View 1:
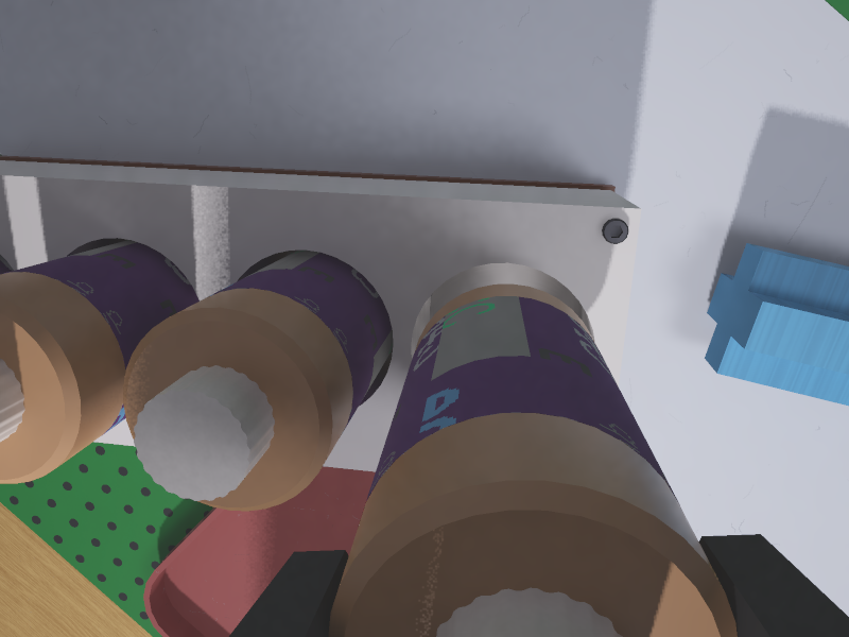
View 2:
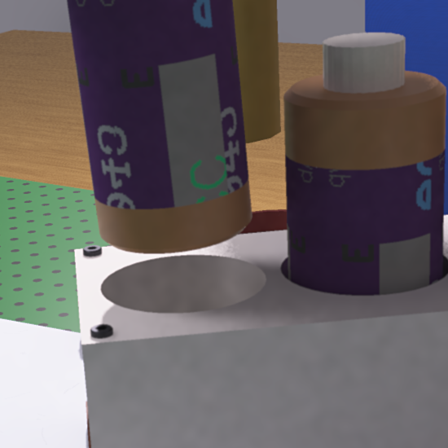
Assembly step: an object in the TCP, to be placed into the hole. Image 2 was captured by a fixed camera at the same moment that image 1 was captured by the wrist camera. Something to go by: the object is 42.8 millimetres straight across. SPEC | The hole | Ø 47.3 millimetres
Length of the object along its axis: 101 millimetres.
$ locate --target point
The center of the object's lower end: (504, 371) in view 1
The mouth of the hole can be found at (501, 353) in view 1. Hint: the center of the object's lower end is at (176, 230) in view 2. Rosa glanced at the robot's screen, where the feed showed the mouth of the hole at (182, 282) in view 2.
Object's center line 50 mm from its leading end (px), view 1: (513, 481)
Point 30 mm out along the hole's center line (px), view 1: (497, 398)
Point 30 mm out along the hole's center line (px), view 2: (176, 181)
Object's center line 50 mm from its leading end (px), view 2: (155, 52)
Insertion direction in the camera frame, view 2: [0.09, 0.93, 0.37]
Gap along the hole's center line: 16.1 mm
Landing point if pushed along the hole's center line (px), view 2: (179, 283)
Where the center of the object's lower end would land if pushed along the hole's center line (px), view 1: (505, 349)

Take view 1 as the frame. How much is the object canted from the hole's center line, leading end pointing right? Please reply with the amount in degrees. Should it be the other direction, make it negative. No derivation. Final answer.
-3

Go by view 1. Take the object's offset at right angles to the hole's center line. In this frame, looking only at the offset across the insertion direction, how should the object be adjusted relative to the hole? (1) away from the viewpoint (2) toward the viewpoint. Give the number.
1

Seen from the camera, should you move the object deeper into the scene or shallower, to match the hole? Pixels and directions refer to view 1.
Deeper
